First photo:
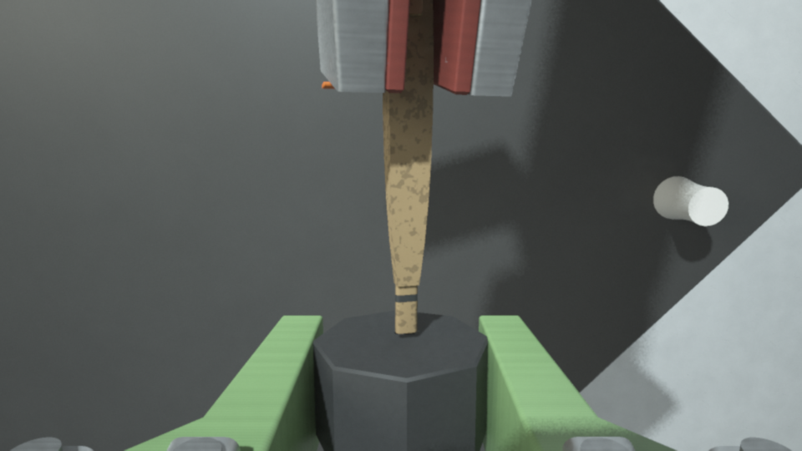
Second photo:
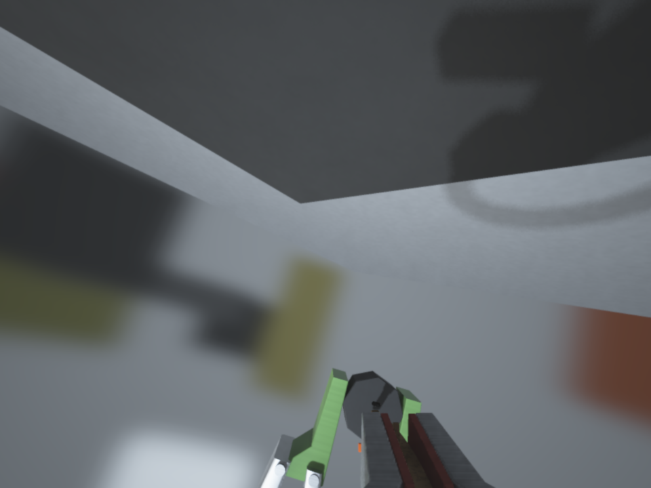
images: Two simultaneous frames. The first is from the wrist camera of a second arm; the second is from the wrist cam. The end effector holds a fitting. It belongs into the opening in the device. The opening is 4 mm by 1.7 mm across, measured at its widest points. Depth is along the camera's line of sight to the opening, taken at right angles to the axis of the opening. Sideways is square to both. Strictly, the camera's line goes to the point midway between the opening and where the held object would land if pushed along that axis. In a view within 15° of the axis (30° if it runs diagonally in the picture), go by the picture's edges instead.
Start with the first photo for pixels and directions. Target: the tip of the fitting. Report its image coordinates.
[406, 331]
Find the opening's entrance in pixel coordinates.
[406, 332]
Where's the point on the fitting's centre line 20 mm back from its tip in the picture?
[406, 206]
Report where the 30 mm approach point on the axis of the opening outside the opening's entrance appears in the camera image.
[406, 147]
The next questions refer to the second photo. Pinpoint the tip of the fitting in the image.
[375, 411]
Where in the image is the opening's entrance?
[376, 404]
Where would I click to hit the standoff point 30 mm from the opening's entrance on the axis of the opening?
[391, 428]
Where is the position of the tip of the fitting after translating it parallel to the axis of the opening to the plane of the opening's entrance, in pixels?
[374, 410]
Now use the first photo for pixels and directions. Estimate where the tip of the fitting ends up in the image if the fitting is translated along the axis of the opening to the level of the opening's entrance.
[406, 338]
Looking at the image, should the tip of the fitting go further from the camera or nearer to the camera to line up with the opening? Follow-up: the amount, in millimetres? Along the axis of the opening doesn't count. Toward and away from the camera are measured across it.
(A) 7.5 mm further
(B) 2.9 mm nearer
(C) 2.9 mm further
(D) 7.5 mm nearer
C
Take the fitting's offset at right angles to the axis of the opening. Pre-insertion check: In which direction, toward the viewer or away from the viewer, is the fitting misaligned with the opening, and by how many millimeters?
Toward the viewer, 2.9 mm
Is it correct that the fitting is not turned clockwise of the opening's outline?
Yes
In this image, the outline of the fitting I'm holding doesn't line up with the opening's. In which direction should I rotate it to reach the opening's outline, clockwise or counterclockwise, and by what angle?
Clockwise, 11.7°.
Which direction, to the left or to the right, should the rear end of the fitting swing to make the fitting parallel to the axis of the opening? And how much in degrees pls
0.3° left
